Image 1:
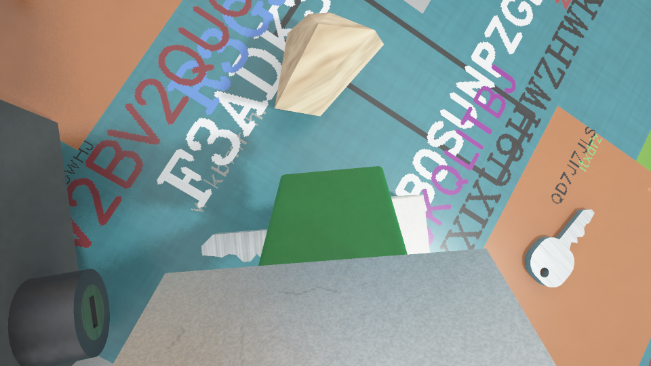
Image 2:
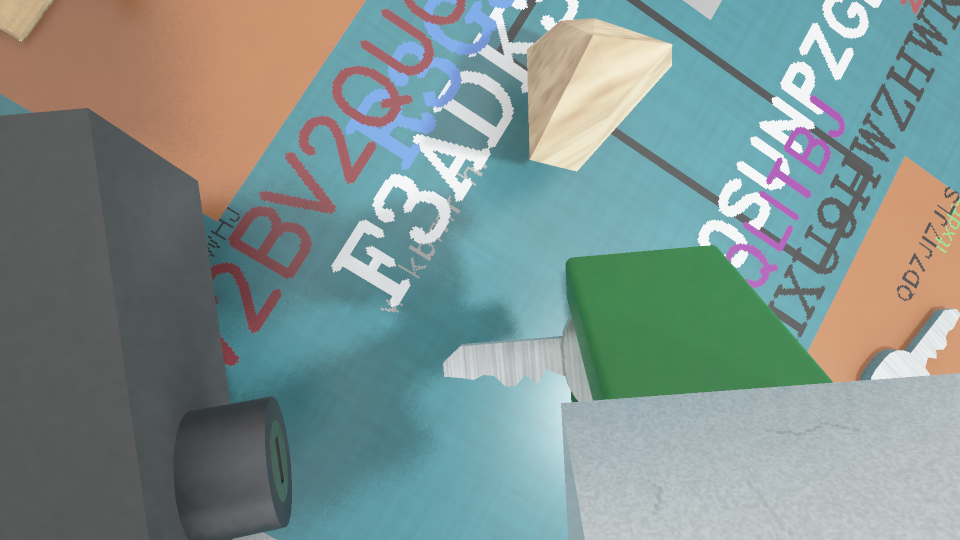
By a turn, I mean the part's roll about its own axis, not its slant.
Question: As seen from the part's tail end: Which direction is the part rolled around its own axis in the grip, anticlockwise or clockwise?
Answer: Clockwise

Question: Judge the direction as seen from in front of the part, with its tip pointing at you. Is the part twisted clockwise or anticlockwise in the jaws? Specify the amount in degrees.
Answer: 25 deg anticlockwise

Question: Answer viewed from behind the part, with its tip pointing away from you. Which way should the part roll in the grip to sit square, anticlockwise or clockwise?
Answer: Anticlockwise
